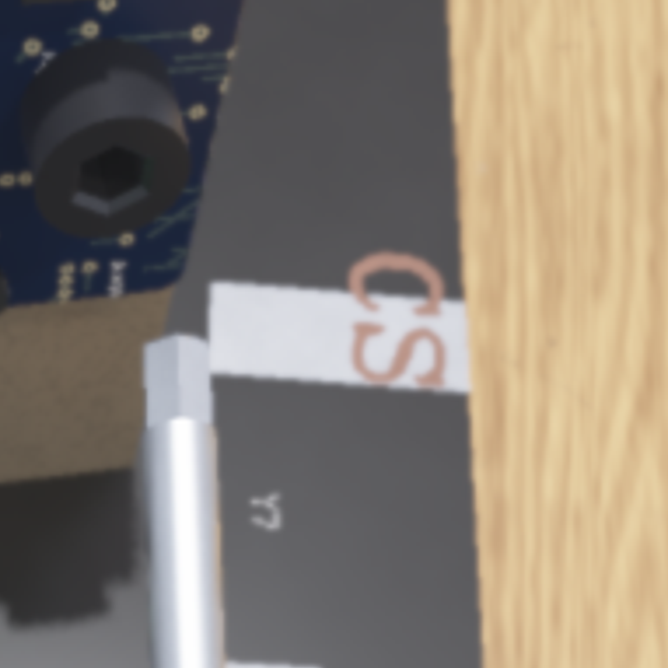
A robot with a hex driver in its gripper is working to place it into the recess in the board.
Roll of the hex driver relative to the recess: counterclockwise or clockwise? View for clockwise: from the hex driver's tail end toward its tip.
Counterclockwise
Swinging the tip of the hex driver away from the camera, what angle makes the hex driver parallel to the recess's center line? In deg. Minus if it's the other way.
6
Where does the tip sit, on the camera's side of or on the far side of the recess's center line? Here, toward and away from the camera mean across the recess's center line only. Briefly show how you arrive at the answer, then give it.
Tip at (175, 349), recess at (112, 181)
Gap along the axis ≈ 22.8 mm
Pushed straight in, it lands at (136, 179)
Its miss has a component of 5.8 px away from the camera
Scale that way ≈ 6.28 px/mm
Offset = 5.8 / 6.28 = 0.9 mm
Answer: Far side
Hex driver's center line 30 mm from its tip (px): (185, 612)
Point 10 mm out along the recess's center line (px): (129, 253)
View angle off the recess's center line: 49°
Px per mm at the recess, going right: 8.8
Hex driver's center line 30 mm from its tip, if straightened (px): (232, 594)
